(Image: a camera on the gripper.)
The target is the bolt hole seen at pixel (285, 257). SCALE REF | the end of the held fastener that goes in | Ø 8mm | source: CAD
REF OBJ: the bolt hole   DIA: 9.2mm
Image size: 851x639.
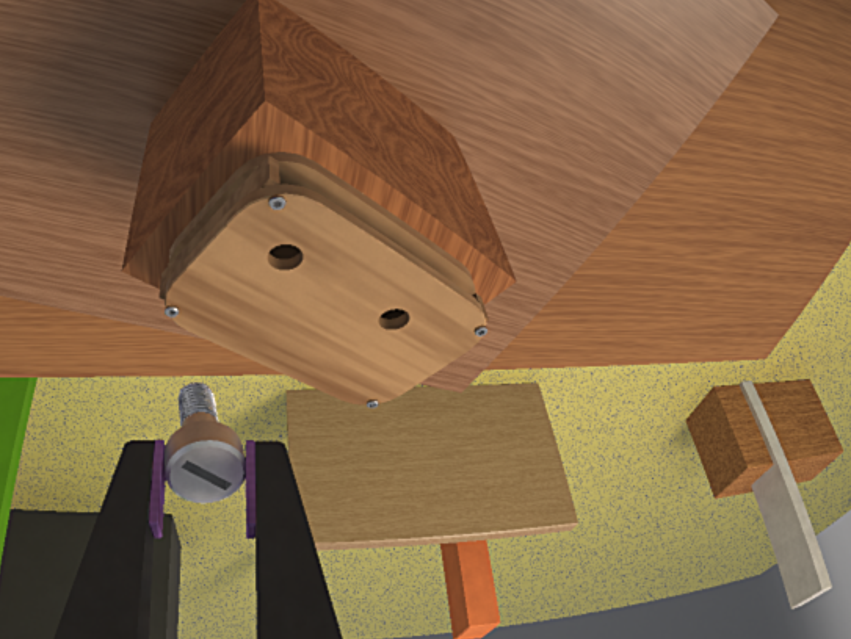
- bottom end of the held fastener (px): [195, 396]
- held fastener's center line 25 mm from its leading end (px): [205, 469]
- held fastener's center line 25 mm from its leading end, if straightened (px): [191, 500]
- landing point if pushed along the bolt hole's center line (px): [202, 269]

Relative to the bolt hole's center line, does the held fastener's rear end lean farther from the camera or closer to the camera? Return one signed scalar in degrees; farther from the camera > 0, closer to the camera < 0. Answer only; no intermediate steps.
-22

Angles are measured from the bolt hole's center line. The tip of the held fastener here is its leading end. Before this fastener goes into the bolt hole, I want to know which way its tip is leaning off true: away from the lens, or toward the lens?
Away from the lens

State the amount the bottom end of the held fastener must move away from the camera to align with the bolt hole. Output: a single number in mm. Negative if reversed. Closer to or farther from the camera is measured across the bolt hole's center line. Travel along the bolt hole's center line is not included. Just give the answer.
-4.2

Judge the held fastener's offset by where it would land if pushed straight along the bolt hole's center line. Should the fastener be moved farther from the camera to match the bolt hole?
No
